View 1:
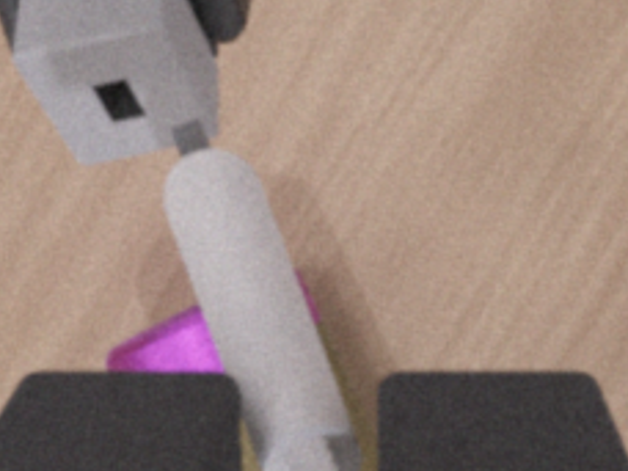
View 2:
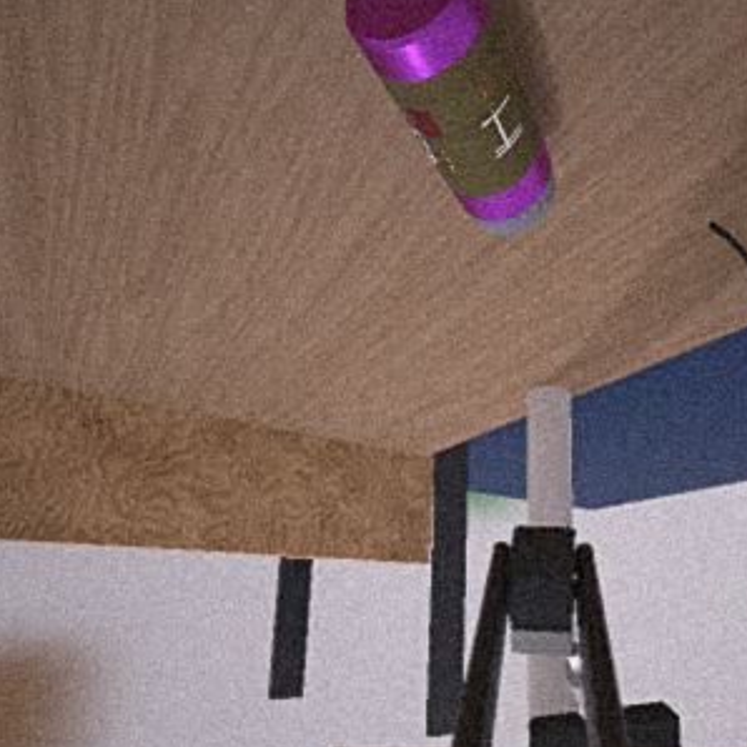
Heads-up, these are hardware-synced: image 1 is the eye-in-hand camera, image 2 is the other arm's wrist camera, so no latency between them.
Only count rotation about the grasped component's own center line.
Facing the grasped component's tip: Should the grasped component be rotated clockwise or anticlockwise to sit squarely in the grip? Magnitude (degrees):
anticlockwise, 11 degrees

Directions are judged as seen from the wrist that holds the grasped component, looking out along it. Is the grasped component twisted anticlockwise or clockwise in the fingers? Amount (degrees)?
anticlockwise, 11 degrees

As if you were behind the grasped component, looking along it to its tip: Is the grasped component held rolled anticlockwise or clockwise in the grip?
anticlockwise

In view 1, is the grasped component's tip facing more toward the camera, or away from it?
away
